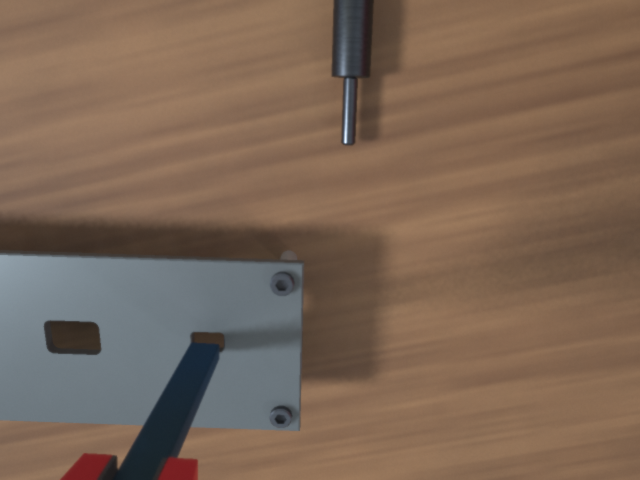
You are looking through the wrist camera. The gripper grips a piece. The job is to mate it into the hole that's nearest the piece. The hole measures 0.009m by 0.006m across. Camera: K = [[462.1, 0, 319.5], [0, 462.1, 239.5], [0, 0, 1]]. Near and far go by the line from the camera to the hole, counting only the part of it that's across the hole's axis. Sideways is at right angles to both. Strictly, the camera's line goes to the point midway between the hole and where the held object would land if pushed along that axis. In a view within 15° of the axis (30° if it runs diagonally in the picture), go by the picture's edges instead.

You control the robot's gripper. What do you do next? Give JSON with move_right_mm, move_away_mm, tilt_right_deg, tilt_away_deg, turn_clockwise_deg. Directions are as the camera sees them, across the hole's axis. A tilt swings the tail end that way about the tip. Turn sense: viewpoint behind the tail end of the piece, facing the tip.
{"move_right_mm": -0.4, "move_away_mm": -0.3, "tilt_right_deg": 0, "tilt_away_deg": -1, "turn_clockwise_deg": -1}

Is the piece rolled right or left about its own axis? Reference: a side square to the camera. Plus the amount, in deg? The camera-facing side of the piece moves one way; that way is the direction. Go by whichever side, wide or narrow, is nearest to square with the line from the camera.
Left, 24°
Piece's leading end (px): (204, 351)
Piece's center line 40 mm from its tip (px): (150, 461)
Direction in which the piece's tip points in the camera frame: [0.01, -0.28, 0.96]
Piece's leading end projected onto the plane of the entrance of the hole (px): (208, 344)
